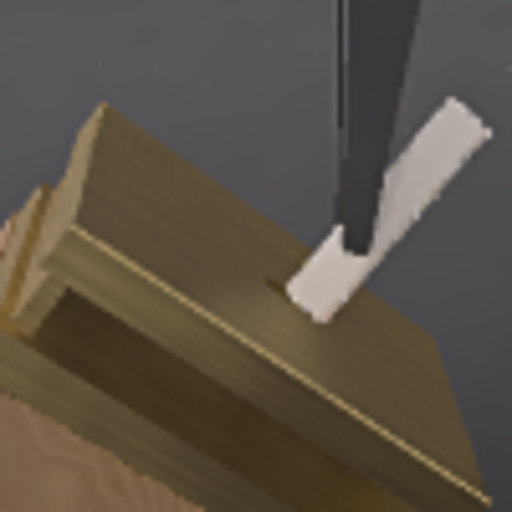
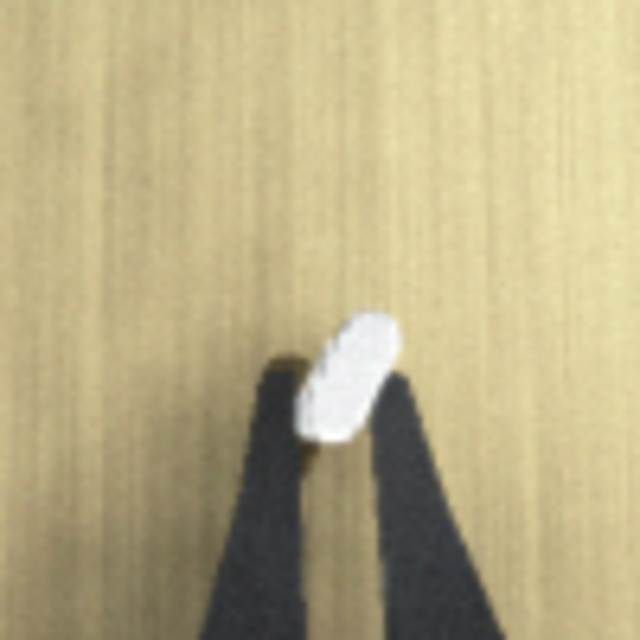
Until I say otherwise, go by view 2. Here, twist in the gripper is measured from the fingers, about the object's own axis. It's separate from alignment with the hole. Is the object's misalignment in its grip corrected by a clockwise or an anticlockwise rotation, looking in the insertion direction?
Anticlockwise

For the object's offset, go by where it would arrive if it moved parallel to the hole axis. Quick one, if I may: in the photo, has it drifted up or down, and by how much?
Up, 2.3 mm

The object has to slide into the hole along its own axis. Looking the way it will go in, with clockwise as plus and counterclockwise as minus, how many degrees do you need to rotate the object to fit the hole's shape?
-29°

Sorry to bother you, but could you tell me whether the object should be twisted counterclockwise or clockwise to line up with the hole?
Counterclockwise

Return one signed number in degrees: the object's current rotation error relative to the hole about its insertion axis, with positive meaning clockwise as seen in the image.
29

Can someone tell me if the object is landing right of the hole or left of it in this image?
It's landing right of it.

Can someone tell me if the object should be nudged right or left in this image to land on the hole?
It should be nudged left.

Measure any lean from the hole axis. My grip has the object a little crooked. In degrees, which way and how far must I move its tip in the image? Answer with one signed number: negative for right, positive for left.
3°

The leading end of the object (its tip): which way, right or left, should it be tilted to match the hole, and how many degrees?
Left, 3°

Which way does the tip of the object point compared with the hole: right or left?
Right

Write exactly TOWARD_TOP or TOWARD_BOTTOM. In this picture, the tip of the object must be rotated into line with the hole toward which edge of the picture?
TOWARD_TOP
